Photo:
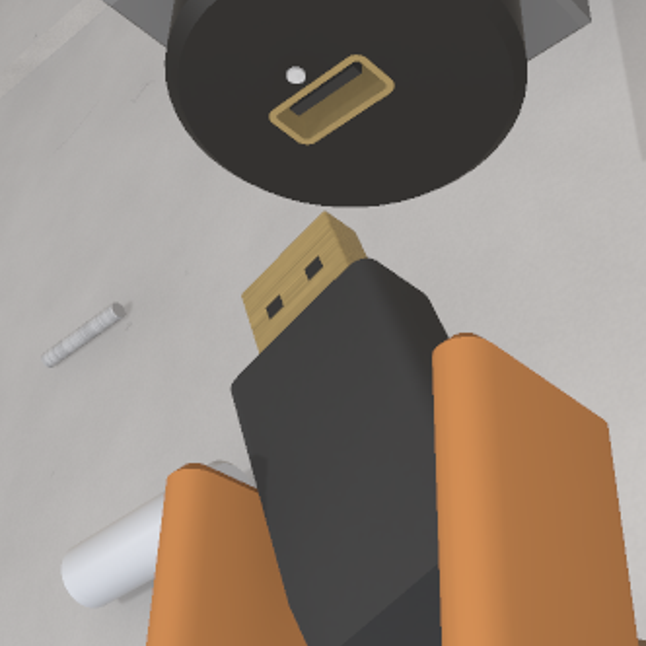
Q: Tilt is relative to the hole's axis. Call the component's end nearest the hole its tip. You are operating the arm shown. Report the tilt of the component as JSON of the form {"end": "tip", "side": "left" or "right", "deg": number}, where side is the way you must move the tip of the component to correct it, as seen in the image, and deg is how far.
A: {"end": "tip", "side": "right", "deg": 15.0}

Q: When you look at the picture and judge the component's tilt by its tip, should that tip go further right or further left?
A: The tip should go further right.

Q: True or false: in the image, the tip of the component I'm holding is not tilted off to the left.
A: False

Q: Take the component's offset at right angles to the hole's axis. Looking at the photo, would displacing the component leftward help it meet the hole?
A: No

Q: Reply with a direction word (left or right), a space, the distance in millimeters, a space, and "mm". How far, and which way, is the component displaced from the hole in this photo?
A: left 3 mm

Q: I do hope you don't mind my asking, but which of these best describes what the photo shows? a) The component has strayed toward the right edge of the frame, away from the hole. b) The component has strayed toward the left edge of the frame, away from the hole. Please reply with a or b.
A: b

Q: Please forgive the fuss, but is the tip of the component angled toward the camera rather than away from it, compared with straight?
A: No

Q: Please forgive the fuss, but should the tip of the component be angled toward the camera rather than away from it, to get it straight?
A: Yes

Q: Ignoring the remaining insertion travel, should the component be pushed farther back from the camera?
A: Yes.

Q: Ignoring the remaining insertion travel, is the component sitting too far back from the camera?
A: No.
